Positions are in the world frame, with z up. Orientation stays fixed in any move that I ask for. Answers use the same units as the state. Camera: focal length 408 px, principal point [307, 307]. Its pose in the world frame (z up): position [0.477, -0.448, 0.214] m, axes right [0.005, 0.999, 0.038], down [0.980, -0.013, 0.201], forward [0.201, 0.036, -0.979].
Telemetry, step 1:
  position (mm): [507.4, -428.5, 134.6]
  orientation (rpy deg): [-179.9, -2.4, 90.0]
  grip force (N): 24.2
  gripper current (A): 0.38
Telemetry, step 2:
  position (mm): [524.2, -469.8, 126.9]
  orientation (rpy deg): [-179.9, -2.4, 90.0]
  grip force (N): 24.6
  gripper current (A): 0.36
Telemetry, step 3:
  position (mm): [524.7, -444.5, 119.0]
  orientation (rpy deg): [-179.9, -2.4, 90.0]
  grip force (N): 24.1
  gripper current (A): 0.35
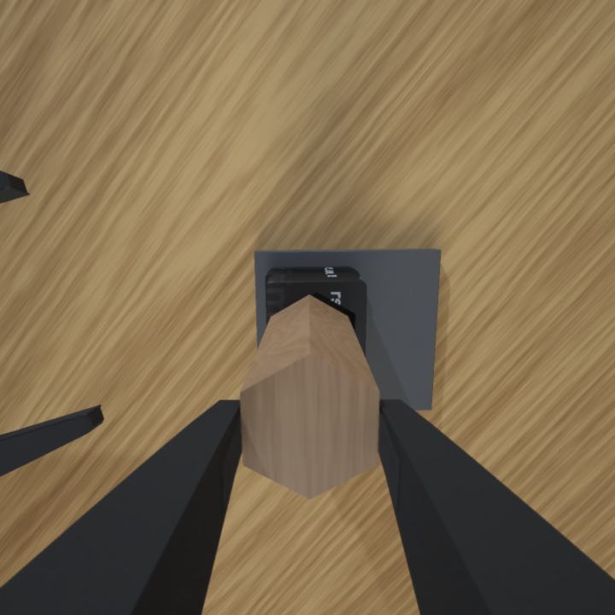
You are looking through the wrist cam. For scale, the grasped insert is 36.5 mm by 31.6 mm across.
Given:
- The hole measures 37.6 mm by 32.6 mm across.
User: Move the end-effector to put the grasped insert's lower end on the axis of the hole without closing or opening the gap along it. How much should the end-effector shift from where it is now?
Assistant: [-0.1, 3.1, 0.0]
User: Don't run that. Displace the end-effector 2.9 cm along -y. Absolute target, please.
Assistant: [524.7, -473.5, 119.0]
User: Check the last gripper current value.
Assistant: 0.35 A
